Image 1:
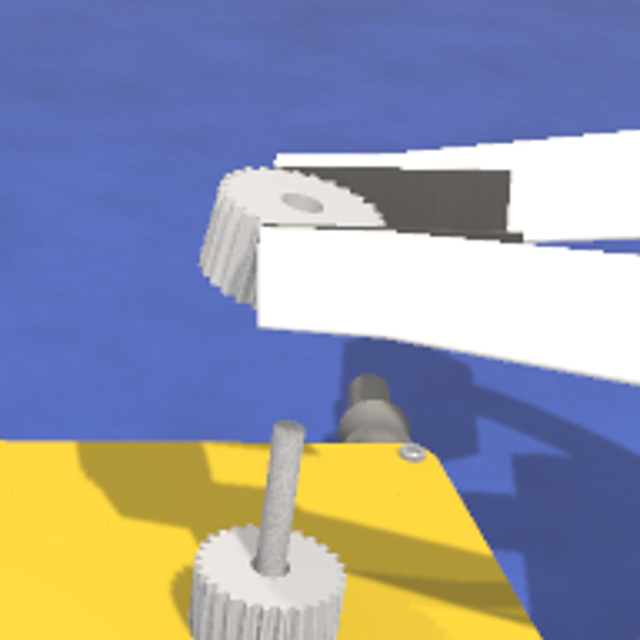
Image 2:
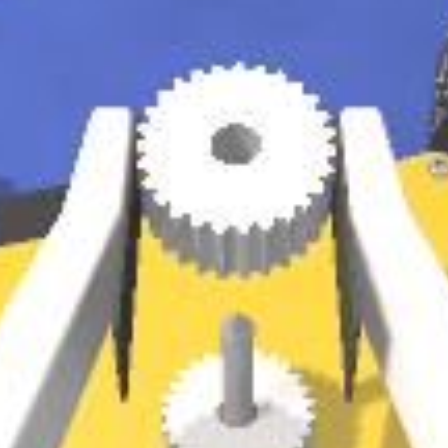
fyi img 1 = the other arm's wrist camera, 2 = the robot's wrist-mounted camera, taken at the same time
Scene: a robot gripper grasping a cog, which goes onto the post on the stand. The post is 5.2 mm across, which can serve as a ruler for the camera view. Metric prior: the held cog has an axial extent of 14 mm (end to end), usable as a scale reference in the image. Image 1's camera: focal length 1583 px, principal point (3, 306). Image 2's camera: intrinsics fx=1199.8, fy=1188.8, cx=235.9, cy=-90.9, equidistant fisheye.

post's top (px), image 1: (289, 428)
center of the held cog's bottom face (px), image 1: (278, 280)
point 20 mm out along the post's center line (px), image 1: (304, 319)
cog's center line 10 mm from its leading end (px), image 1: (296, 224)
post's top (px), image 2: (237, 326)
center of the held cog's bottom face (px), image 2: (237, 197)
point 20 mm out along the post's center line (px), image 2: (236, 250)
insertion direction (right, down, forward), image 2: [0.01, 0.80, 0.61]
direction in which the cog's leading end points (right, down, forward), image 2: [0.01, 0.69, 0.72]
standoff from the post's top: 26.1 mm
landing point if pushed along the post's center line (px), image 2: (238, 301)
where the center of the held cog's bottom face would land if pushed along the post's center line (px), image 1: (260, 423)
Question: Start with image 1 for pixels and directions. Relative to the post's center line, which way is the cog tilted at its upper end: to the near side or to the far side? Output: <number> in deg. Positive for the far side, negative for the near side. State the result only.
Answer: -1
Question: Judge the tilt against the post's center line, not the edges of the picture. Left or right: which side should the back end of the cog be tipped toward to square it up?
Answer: Left
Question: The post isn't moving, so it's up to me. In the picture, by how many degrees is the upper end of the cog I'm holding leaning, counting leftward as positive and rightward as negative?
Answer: -9°
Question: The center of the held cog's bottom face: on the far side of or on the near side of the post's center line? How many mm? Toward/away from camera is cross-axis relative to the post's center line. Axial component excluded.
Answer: 0.2 mm to the far side
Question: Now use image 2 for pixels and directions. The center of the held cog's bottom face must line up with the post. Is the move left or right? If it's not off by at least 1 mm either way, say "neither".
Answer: neither
